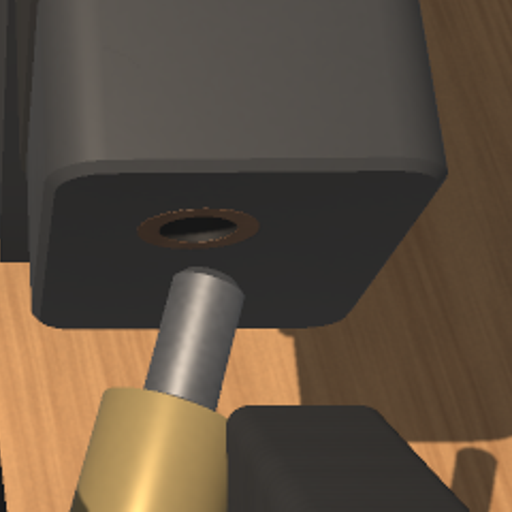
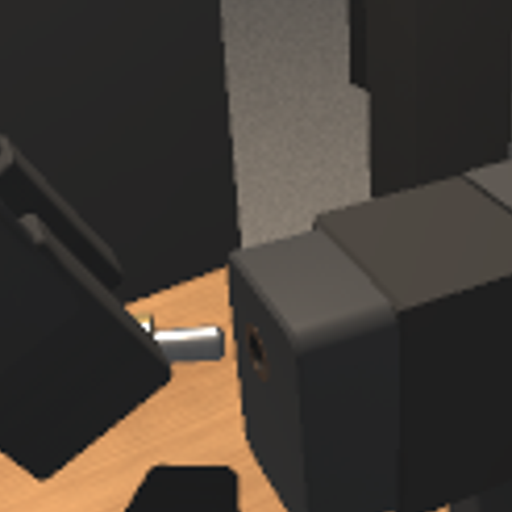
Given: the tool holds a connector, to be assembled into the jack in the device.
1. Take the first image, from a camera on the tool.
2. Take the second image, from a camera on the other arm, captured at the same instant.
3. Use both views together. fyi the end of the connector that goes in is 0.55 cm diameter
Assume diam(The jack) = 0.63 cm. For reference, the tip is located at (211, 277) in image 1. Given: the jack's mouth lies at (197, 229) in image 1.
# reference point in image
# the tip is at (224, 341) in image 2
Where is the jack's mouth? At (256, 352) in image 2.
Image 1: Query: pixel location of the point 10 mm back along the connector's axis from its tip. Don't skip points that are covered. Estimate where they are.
(178, 403)
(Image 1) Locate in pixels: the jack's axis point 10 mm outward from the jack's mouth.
(208, 353)
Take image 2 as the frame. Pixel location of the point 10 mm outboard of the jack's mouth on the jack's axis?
(197, 369)
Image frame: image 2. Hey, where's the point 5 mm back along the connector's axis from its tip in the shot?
(192, 344)
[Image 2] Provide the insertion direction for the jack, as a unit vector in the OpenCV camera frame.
[0.91, -0.23, 0.35]
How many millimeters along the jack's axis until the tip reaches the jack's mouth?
5 mm
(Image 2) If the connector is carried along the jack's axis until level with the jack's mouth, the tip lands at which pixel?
(255, 332)
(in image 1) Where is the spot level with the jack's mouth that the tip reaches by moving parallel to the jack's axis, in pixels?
(205, 212)
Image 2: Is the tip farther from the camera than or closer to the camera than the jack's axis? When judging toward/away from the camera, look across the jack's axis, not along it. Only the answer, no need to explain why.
Closer
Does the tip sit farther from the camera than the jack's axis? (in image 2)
No
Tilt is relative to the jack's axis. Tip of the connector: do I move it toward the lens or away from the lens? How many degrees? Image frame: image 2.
Away from the lens, 15°
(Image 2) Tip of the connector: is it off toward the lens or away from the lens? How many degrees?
Toward the lens, 15°
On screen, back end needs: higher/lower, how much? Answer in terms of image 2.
Lower, 11°
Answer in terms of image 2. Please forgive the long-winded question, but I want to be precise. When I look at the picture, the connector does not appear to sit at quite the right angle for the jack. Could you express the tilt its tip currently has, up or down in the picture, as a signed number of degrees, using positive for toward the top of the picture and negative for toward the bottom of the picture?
-11°
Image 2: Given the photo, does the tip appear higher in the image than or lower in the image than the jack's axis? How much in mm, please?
3 mm higher
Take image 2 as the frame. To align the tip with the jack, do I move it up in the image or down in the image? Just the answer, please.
Down
